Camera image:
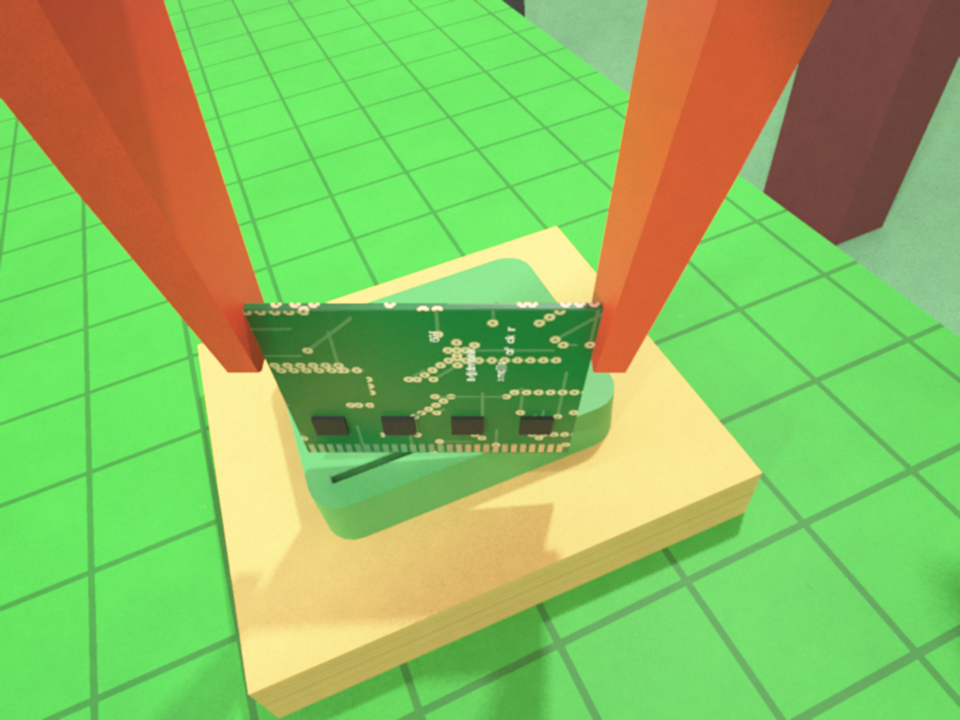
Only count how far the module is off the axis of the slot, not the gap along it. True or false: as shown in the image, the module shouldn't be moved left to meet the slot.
True
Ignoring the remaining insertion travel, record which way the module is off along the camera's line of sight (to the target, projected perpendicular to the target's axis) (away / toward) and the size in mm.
Toward, 5.5 mm
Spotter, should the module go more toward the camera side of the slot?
No
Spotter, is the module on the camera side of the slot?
Yes
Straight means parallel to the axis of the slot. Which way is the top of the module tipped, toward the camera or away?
toward
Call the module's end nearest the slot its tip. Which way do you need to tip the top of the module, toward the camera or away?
away
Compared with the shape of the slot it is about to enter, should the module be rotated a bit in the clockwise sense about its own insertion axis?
No
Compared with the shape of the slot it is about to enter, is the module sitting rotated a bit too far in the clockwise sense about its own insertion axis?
Yes
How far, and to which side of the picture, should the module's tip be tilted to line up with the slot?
4° to the right
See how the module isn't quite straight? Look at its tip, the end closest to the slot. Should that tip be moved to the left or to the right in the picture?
Right
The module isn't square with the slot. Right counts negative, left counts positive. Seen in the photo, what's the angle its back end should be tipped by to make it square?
4°
